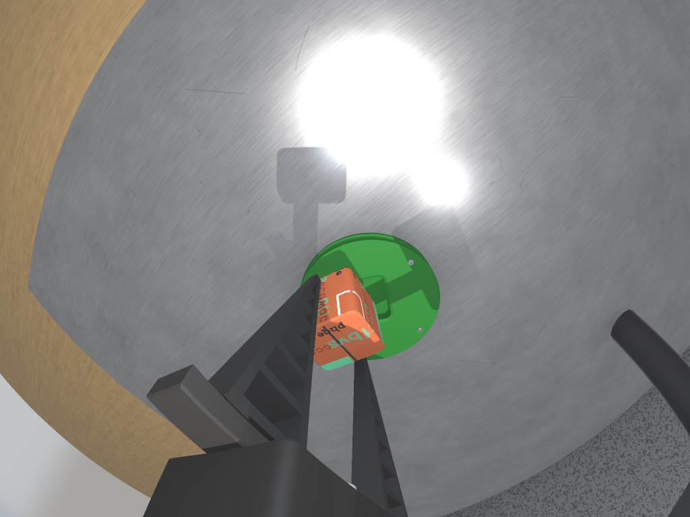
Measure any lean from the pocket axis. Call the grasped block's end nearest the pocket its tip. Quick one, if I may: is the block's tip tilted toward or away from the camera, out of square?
Toward
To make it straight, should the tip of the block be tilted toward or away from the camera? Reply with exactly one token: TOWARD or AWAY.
AWAY
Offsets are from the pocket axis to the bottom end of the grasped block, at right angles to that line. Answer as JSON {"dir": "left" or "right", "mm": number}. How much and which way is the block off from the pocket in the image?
{"dir": "left", "mm": 19}
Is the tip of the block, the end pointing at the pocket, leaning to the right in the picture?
No
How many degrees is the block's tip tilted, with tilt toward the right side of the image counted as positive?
-6°
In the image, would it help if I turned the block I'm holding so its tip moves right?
Yes
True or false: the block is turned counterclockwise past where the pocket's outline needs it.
True
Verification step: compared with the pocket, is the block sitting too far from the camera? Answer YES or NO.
NO
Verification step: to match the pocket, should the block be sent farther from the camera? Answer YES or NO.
YES
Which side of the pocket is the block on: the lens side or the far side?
the lens side
